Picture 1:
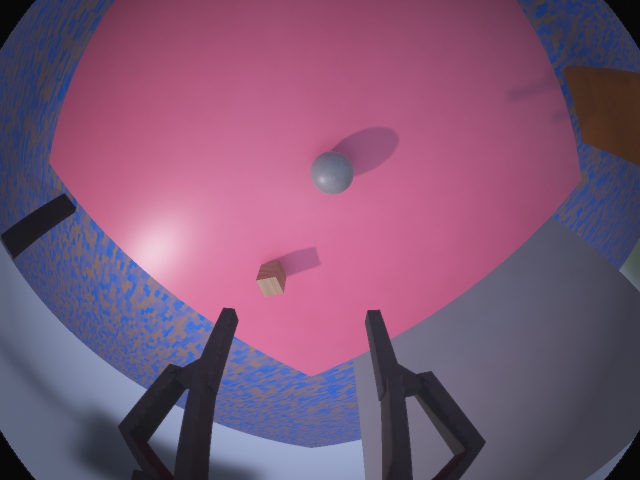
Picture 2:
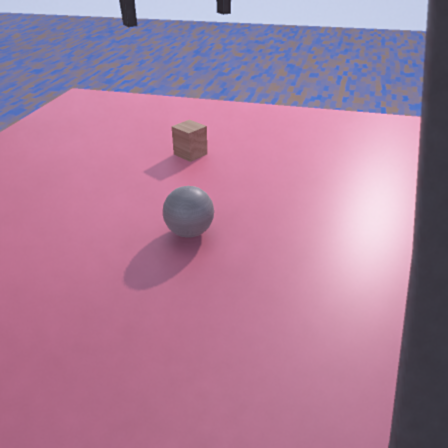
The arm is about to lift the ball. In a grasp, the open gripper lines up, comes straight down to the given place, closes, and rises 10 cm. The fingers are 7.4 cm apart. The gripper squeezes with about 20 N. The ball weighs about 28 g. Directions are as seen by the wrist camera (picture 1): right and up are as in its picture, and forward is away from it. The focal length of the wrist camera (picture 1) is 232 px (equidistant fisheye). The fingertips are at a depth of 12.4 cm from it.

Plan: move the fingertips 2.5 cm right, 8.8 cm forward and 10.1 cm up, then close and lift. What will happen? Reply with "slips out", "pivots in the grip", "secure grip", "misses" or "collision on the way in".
slips out

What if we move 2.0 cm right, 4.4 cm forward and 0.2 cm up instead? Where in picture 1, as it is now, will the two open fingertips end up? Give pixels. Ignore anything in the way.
(281, 295) and (380, 294)

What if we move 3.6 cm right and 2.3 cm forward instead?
(301, 306) and (410, 302)

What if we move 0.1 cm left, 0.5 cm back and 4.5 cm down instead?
(239, 382) and (360, 386)

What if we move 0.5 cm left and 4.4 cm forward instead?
(250, 296) and (348, 298)

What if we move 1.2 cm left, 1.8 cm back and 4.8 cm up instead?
(199, 229) and (350, 228)

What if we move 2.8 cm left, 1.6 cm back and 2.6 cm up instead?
(177, 273) and (314, 277)

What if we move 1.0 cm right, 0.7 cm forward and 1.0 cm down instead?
(256, 327) and (378, 327)

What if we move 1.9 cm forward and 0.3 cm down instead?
(246, 310) and (360, 311)
